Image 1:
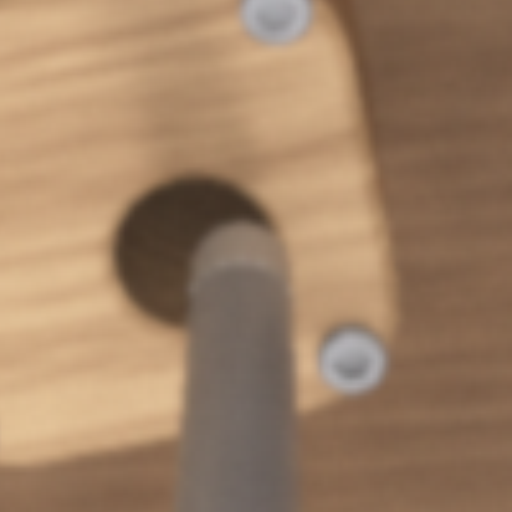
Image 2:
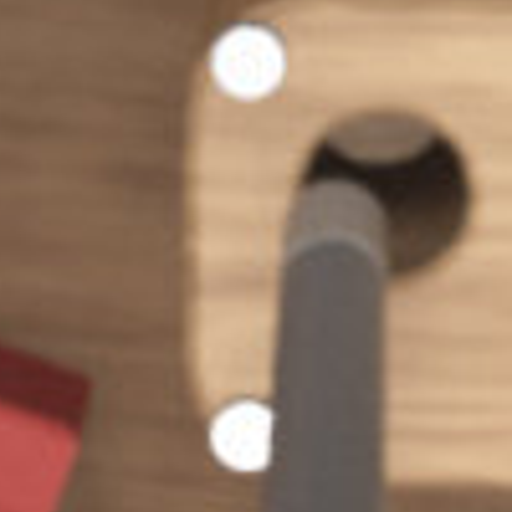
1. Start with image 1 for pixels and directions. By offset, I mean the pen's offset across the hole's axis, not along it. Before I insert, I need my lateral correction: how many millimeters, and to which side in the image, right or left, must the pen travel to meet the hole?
4.2 mm, left
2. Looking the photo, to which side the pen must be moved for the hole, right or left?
Left
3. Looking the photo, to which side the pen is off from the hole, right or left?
Right
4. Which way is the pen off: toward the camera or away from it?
Toward the camera, 1.6 mm.
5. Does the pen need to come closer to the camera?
No.
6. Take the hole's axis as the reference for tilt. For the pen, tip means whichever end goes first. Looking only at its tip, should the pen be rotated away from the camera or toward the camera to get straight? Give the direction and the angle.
Toward the camera, 6°
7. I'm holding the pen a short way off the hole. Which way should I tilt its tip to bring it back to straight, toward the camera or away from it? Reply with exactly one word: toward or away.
toward
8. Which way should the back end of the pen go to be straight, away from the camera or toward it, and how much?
Away from the camera, 6 degrees.
